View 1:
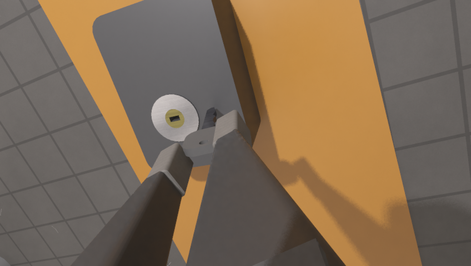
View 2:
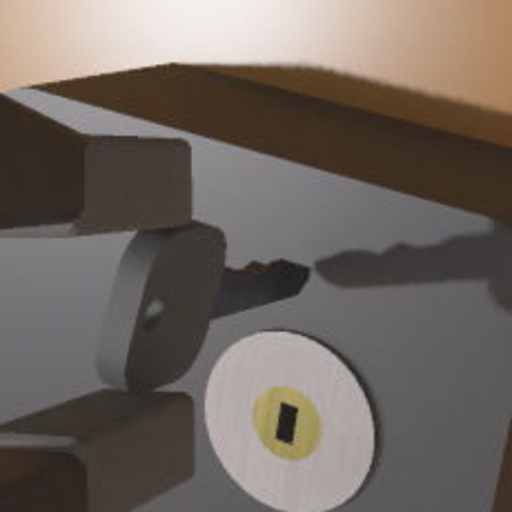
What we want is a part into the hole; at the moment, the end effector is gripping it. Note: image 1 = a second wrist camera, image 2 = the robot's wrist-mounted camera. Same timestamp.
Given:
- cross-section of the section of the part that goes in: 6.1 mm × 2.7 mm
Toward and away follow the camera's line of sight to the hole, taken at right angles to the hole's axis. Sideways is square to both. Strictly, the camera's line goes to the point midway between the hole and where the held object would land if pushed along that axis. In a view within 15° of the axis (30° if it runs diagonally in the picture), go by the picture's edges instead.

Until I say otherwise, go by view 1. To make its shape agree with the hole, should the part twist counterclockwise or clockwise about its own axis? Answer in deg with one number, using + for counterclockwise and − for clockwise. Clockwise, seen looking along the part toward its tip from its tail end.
1
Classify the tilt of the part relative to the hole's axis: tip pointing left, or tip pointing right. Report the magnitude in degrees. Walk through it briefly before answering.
Tip at [213, 109]
50 mm back along its center line: [204, 148]
If it were straight, that would be at [180, 147]
The difference has a component of 23.2 px right
At about 2.37 px/mm, that's 23.2 / 2.37 = 9.8 mm
Its tail end leans asin(9.8 / 50) = 11° that way, so its tip points left
So: 11 degrees left
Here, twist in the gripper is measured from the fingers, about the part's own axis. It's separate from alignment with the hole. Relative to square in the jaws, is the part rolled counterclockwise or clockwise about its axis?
Clockwise
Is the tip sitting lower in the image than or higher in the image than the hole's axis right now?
Higher
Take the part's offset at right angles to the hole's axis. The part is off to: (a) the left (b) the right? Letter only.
b
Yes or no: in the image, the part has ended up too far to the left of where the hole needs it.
No
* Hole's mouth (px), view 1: [174, 118]
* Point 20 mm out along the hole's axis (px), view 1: [160, 131]
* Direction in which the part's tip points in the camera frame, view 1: [0.00, -0.39, 0.92]
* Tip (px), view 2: [302, 271]
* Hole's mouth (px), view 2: [286, 423]
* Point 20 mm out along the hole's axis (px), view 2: [220, 477]
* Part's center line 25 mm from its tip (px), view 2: [229, 288]
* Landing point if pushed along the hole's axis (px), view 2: [306, 268]
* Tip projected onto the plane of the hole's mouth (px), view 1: [214, 108]
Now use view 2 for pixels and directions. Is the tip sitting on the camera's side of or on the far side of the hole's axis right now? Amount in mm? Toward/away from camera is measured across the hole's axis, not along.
18.4 mm to the camera's side
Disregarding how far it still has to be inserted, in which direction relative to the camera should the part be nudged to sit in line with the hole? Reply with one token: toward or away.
away
